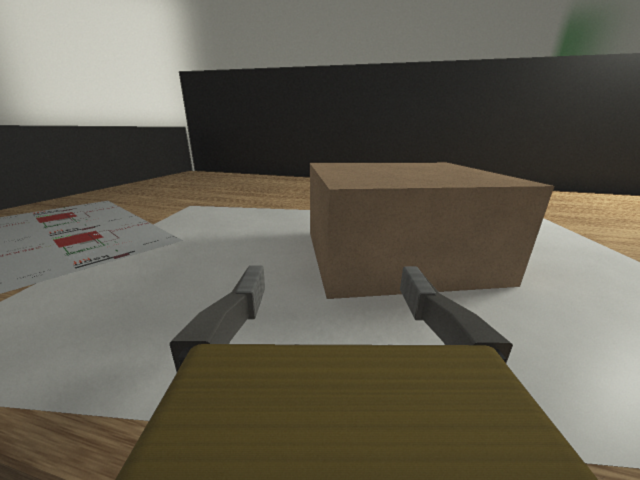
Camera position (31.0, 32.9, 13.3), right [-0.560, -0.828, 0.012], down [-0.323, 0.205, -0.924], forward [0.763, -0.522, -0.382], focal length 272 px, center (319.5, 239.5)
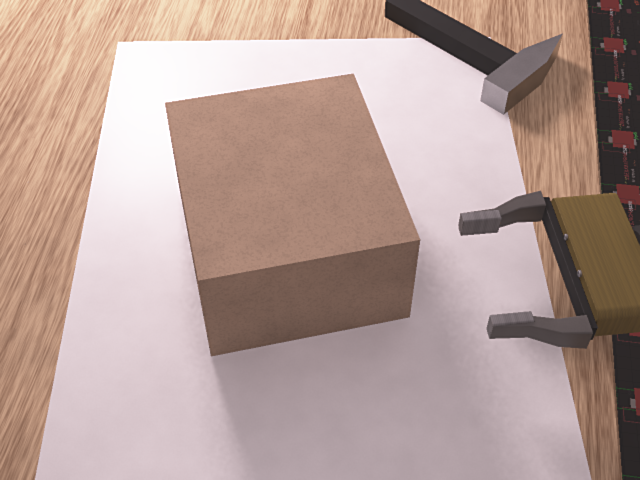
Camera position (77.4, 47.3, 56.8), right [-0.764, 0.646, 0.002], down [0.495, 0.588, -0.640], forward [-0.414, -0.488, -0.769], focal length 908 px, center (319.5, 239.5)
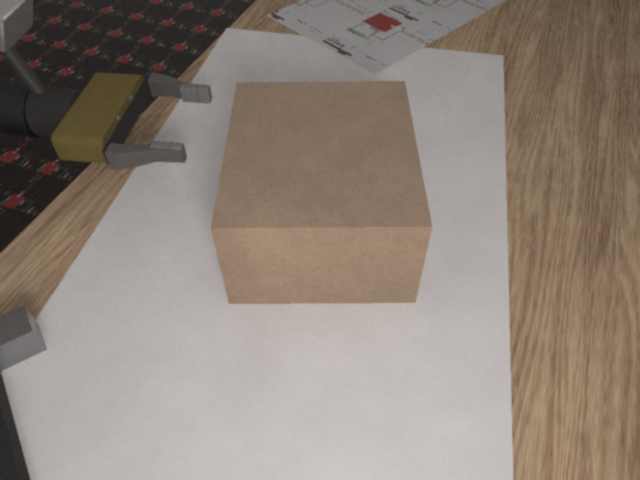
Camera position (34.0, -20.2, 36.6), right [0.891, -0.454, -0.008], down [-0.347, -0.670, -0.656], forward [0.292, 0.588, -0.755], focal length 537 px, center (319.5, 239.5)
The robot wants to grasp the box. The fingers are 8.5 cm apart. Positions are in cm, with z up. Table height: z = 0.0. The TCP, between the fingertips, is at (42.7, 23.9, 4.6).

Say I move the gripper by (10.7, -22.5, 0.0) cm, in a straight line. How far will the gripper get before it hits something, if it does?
About 6.3 cm

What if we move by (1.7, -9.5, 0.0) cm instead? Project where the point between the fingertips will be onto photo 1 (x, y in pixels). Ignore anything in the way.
(410, 238)

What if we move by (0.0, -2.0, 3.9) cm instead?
(361, 213)
